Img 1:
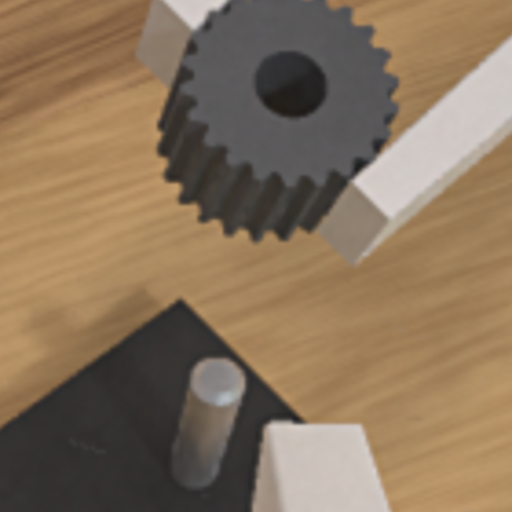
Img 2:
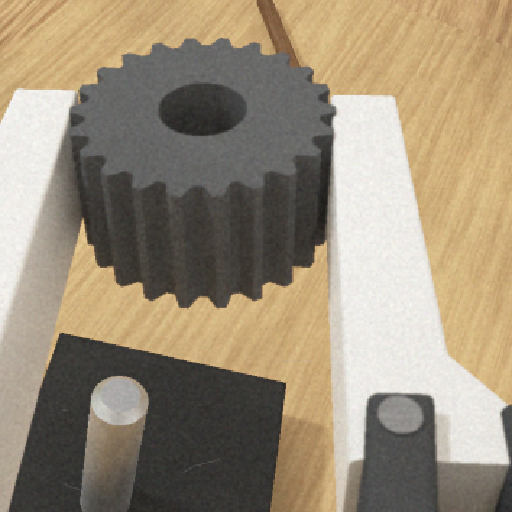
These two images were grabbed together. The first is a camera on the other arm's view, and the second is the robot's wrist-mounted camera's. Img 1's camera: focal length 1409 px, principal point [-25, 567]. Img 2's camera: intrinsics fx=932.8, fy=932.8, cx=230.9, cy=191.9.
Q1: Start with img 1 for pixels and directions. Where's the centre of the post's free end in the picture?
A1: [219, 377]
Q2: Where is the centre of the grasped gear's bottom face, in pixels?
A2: [257, 147]
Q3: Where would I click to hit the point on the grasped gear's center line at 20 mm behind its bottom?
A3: [287, 90]
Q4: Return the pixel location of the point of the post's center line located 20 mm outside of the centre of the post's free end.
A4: [232, 332]
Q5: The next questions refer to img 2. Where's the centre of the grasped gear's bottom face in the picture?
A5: [207, 218]
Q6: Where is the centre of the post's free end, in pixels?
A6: [120, 395]
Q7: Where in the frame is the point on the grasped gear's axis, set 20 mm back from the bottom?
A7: [202, 120]
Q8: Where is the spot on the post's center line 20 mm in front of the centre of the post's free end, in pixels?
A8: [128, 340]
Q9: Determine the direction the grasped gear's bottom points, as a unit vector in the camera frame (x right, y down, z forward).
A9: [0.01, 0.75, 0.66]
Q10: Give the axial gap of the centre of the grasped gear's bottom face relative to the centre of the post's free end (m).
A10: 0.0665 m
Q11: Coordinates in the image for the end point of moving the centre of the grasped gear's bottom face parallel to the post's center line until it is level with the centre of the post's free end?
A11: [162, 432]
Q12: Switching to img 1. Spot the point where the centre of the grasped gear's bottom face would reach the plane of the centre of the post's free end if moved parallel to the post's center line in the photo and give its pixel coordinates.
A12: [210, 329]
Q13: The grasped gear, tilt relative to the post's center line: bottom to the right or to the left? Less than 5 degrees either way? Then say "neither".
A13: Left
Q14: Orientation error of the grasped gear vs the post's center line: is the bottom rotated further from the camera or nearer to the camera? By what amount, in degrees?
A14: Further, 7 degrees
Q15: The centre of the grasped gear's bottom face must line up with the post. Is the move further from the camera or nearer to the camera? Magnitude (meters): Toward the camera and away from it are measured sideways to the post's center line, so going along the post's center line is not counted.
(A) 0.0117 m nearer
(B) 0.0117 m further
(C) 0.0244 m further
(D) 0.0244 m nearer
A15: A
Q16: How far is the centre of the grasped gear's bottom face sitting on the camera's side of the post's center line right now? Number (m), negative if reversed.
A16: -0.0117
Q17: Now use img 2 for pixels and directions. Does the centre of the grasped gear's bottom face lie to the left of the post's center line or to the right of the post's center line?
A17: Right
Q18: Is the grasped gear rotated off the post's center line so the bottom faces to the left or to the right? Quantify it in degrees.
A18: Right, 10 degrees
